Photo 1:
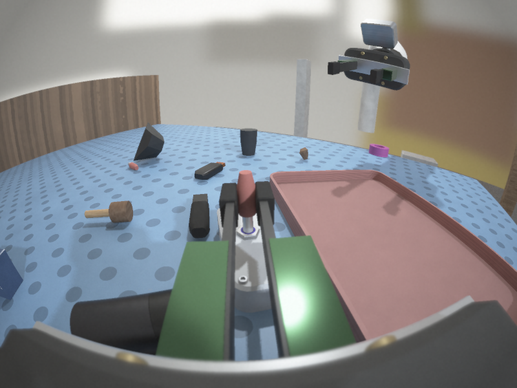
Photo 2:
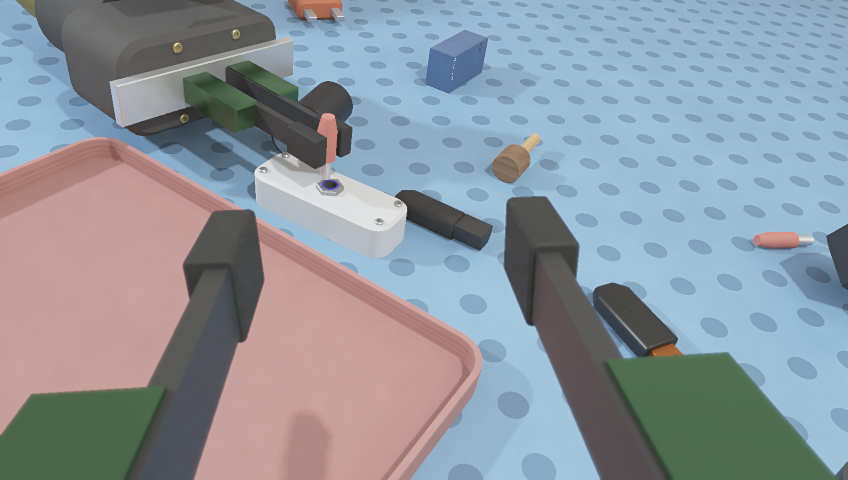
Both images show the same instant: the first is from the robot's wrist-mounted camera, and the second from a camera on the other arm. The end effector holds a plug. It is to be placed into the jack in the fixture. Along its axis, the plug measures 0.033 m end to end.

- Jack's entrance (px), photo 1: (248, 229)
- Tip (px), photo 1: (248, 231)
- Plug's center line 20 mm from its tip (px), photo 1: (246, 196)
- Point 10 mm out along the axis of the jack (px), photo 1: (247, 214)
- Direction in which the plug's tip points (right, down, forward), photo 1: [0.02, 0.90, 0.43]
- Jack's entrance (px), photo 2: (330, 184)
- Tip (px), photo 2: (324, 178)
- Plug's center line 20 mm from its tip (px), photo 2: (326, 141)
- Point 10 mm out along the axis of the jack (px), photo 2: (330, 167)
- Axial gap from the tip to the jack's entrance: 1.8 mm
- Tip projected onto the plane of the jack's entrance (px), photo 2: (324, 181)
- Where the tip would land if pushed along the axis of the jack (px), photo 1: (248, 233)
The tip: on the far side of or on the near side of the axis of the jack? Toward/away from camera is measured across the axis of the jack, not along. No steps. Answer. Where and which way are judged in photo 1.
Near side
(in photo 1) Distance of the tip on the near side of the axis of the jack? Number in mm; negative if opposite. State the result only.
3.7
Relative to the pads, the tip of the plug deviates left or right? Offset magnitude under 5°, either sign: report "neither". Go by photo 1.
neither
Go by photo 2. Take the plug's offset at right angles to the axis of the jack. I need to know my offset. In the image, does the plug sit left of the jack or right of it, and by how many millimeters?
Left of it, 2.7 mm
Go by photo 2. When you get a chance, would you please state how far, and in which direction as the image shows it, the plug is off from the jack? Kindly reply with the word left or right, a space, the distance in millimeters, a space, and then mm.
left 2.7 mm
